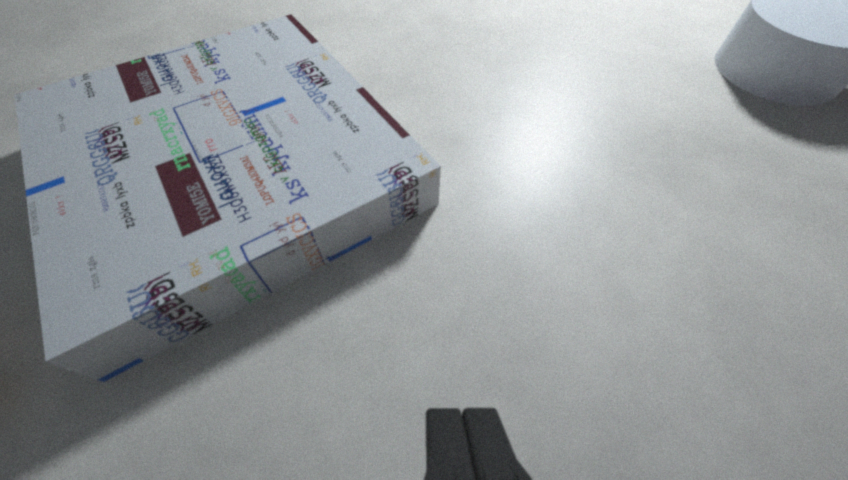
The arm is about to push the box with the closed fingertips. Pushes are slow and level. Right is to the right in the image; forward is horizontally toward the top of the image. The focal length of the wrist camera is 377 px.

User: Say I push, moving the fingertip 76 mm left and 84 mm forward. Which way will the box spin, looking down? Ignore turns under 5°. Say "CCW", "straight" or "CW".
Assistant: straight
